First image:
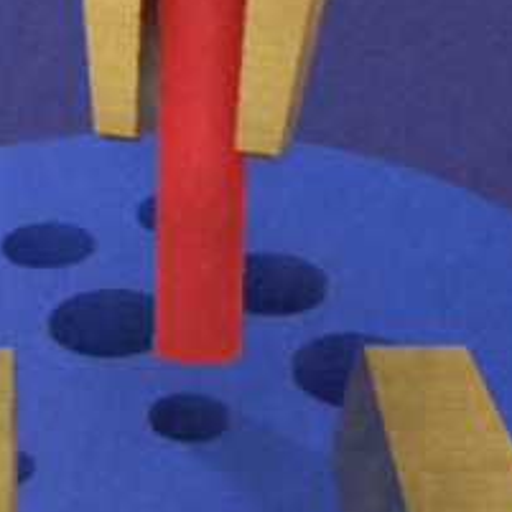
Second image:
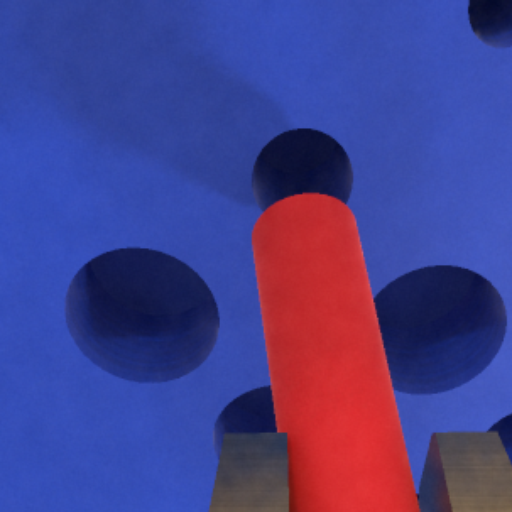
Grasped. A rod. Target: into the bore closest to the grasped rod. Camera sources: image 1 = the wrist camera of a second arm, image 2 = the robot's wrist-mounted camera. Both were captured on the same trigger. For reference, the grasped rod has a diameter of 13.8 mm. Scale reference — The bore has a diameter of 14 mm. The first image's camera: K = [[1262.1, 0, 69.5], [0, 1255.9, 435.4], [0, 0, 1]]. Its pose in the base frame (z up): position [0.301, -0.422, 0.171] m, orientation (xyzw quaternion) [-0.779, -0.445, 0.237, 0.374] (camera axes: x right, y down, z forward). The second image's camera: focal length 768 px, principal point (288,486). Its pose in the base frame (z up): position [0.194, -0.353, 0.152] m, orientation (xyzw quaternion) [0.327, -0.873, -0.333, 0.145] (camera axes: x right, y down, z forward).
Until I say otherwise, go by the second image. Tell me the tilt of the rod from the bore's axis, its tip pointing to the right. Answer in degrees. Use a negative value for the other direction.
-2.5
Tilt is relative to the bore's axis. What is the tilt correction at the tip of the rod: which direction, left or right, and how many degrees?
Right, 2.5°
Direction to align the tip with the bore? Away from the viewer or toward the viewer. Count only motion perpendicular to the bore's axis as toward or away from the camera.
Toward
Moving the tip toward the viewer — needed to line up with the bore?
Yes
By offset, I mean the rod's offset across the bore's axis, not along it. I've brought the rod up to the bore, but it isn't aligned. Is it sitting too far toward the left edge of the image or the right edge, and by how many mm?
The left edge, 0.6 mm
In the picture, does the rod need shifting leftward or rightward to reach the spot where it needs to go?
It needs shifting rightward.
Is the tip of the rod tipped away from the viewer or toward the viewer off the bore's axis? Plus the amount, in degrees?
Toward, 20.7 deg
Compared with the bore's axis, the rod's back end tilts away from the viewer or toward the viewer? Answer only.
Away
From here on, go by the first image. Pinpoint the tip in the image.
(197,352)
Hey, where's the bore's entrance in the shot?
(189,416)
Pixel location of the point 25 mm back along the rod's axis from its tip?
(200,196)
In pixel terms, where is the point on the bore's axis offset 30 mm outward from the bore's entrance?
(194,258)
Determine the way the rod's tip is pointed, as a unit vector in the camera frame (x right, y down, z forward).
[0.01, 0.96, 0.29]
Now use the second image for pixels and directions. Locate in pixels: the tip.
(304,235)
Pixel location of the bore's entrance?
(302,181)
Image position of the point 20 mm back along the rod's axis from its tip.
(326,360)
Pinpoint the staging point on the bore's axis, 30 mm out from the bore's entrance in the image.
(315,286)
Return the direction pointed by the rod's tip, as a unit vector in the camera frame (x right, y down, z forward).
[-0.12, -0.88, 0.45]
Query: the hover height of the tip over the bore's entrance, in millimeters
11.0 mm
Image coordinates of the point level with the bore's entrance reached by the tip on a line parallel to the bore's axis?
(300,201)
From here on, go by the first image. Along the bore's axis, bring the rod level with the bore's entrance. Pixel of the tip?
(195,407)
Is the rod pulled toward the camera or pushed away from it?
pushed
